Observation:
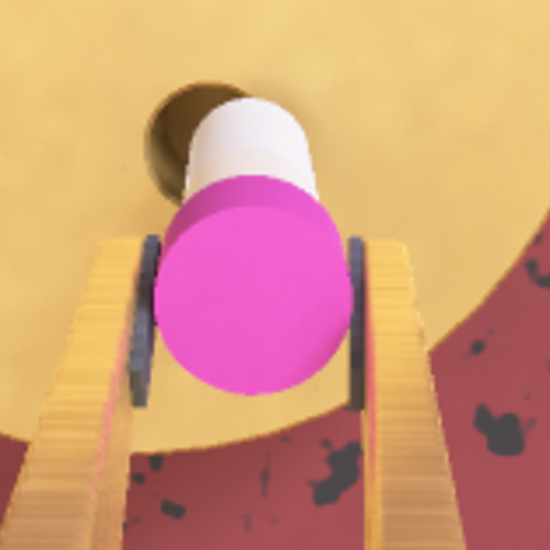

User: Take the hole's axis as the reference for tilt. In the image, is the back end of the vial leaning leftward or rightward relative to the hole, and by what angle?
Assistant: Rightward, 2°
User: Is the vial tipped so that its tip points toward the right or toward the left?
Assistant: Its tip points toward the left.
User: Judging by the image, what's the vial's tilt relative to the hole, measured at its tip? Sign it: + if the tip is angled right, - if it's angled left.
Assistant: -2°
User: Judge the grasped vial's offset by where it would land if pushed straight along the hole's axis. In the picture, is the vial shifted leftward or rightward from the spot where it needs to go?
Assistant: It's shifted rightward.
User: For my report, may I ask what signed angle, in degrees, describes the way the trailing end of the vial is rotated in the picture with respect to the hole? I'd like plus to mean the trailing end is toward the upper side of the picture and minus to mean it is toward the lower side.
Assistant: -3°
